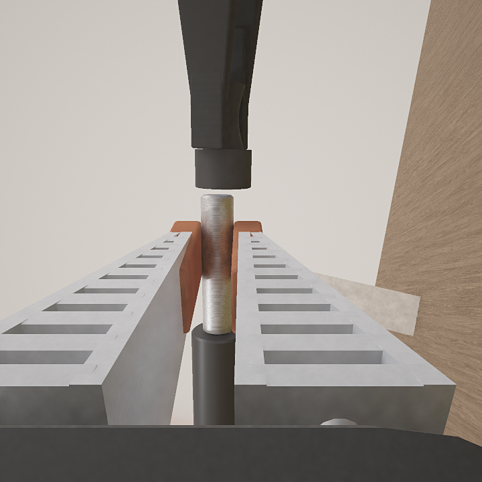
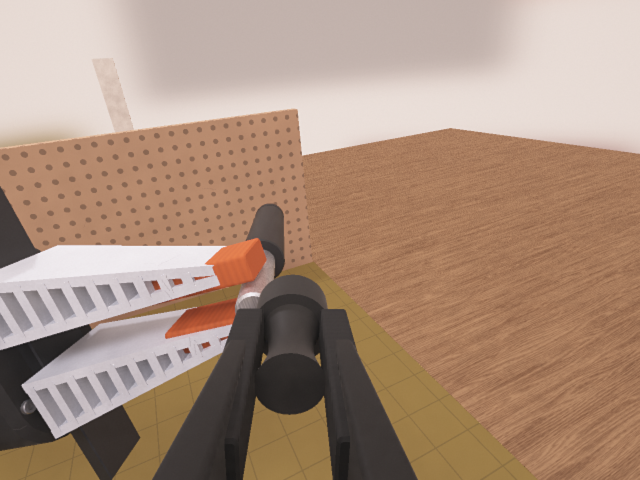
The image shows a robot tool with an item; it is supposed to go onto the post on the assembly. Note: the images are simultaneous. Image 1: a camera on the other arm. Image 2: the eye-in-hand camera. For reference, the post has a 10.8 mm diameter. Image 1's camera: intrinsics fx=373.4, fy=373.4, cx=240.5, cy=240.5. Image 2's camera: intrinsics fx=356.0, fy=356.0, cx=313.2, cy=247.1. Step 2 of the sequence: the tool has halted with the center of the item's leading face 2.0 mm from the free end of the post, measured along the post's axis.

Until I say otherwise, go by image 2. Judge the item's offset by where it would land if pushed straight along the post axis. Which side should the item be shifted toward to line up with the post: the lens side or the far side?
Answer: the far side

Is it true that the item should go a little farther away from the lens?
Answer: Yes

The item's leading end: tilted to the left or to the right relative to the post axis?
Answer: Right

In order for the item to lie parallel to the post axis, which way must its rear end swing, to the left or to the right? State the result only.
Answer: Right

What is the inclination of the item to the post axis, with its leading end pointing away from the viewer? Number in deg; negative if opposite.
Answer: -2
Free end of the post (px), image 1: [217, 194]
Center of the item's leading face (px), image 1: [223, 187]
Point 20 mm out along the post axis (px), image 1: [216, 130]
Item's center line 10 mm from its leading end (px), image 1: [223, 158]
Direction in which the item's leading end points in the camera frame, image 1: [-0.01, 0.97, 0.22]
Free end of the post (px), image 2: [253, 310]
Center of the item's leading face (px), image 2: [292, 306]
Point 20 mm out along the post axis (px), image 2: [246, 348]
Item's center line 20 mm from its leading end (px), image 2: [291, 345]
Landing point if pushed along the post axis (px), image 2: [292, 303]
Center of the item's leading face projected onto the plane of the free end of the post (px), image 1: [223, 193]

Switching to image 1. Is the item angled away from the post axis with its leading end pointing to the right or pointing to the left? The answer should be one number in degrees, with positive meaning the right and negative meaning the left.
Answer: -1

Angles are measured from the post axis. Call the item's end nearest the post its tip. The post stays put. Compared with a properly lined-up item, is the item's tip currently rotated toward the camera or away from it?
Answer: The tip is rotated 3° away from the camera.

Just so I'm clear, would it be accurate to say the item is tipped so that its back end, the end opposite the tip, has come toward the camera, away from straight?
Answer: Yes
